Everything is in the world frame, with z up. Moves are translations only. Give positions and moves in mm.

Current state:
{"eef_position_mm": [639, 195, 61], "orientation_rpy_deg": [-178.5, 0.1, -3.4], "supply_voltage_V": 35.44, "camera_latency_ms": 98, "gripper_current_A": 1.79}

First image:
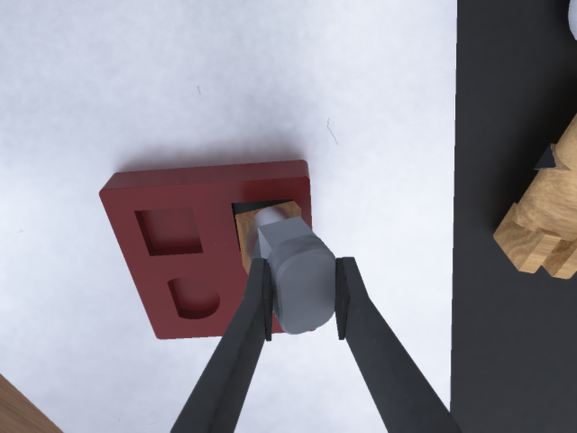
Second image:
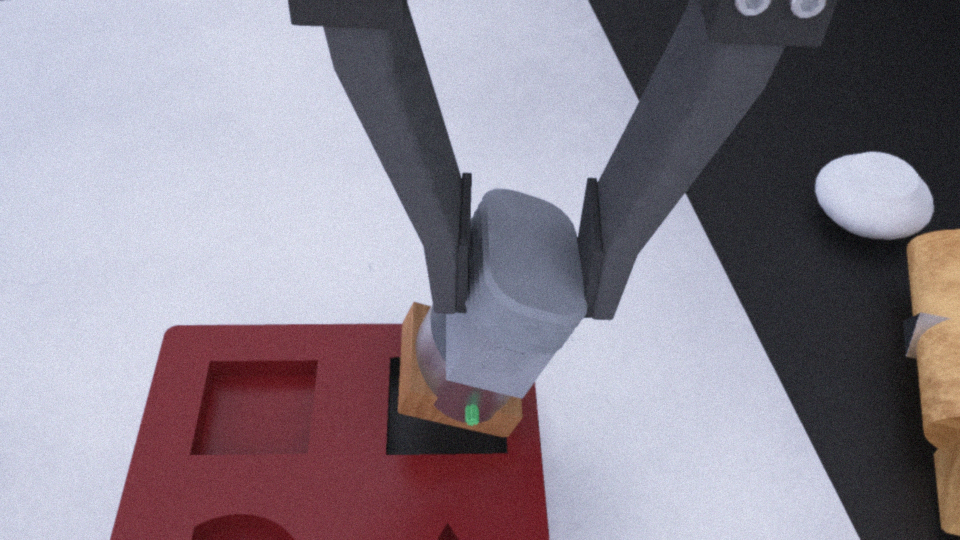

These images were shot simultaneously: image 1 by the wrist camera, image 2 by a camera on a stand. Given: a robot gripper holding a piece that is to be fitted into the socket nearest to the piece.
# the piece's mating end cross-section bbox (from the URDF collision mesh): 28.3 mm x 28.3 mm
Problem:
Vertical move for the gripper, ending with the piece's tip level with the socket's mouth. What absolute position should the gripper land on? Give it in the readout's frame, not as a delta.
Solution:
[639, 195, 54]
